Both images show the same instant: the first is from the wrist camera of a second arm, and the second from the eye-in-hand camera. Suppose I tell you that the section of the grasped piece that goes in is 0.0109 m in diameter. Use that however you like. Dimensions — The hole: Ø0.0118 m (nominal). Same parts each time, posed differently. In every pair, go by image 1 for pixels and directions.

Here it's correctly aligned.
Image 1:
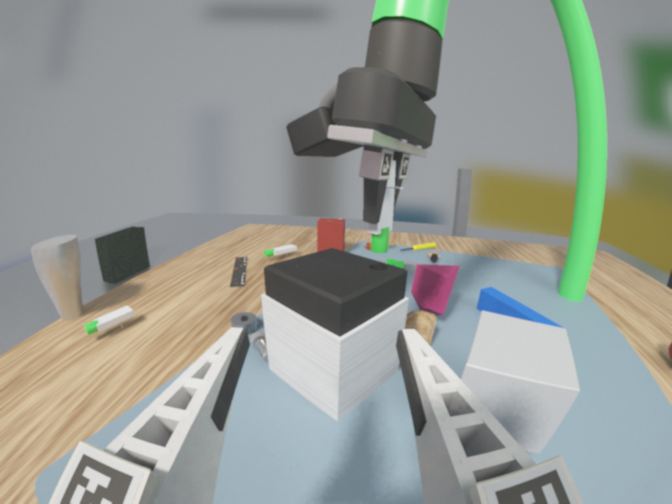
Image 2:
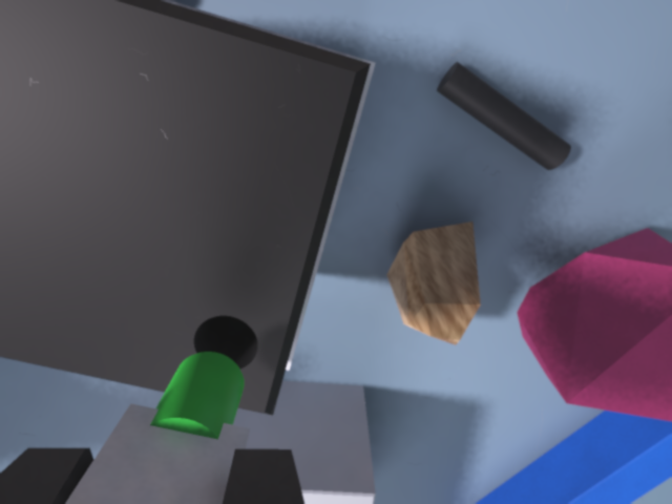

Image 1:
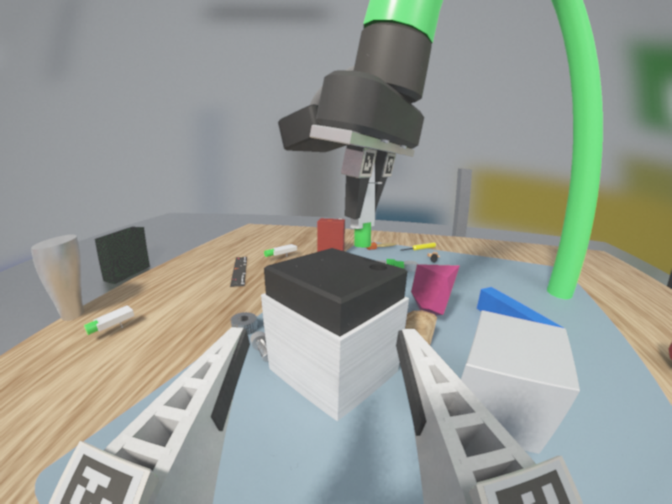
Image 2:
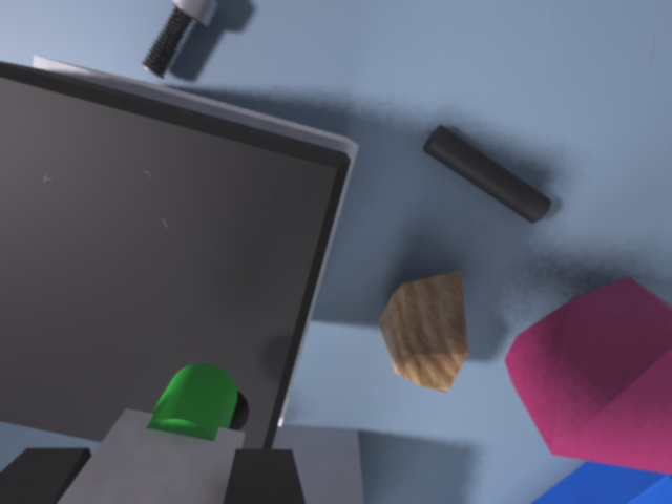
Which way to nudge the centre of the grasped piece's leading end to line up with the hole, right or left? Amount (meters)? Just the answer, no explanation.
Right, 0.0107 m

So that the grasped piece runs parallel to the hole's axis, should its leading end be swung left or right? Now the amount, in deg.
Left, 2.3 degrees

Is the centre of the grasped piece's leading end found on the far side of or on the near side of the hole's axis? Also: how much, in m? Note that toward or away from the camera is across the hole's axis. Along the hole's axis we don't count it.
Far side, 0.0055 m

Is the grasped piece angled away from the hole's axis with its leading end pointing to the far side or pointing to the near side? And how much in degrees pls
Near side, 3.3 degrees

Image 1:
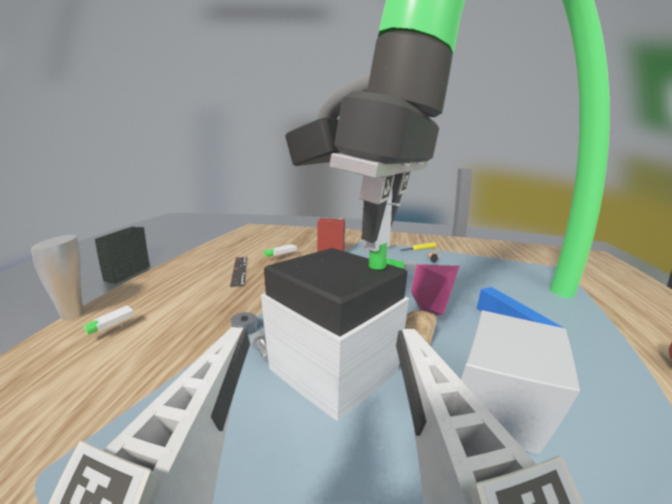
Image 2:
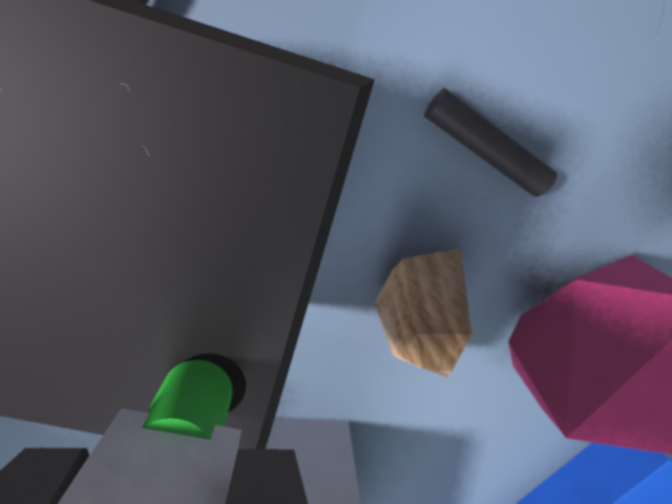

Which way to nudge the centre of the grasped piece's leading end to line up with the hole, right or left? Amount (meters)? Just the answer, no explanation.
Right, 0.0005 m

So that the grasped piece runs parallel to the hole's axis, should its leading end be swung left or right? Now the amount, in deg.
Left, 1.2 degrees

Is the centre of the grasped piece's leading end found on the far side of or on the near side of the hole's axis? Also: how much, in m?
Near side, 0.0015 m

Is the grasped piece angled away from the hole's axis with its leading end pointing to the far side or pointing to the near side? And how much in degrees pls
Near side, 0.8 degrees

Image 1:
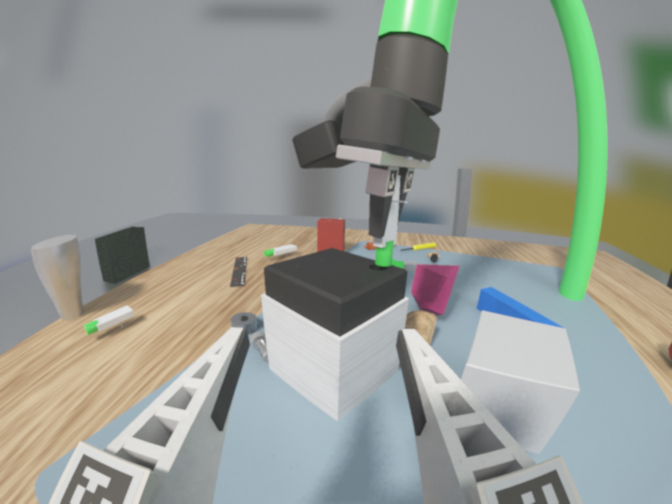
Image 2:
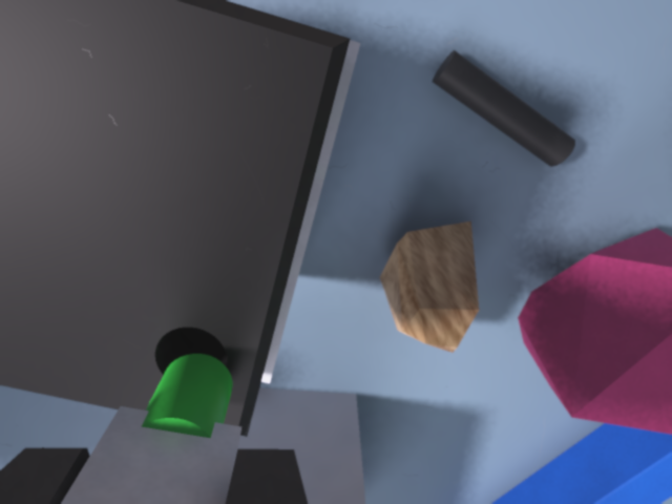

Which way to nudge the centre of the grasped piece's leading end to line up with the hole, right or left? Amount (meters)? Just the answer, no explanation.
Left, 0.0032 m

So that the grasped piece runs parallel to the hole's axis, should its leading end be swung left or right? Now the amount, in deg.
0.0 degrees

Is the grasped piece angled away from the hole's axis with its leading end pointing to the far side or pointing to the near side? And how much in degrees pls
Near side, 3.6 degrees

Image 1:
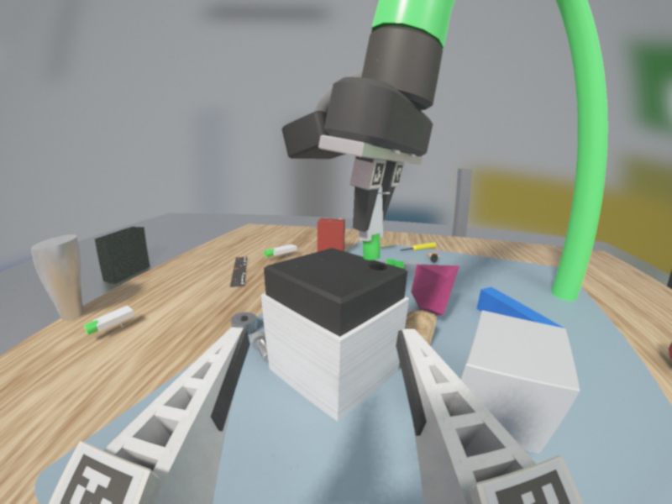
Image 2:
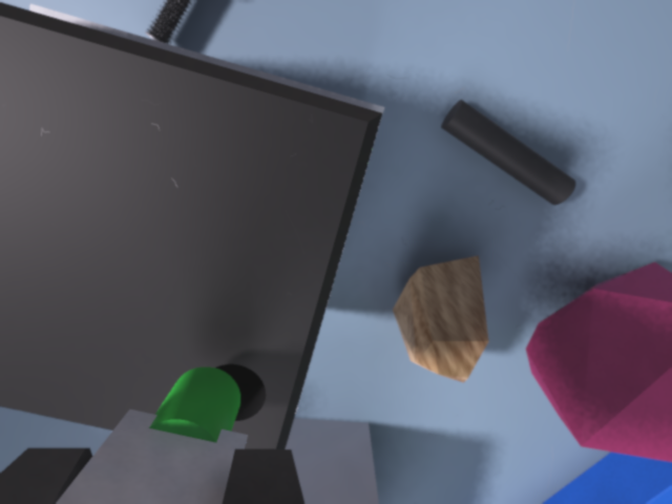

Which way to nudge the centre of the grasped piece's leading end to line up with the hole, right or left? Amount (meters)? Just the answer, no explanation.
Right, 0.0044 m

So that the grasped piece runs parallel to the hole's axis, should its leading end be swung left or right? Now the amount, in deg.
Left, 4.7 degrees

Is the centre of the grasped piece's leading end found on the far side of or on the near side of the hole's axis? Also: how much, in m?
Near side, 0.0011 m

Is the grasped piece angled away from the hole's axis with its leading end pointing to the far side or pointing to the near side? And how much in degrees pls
Near side, 3.2 degrees
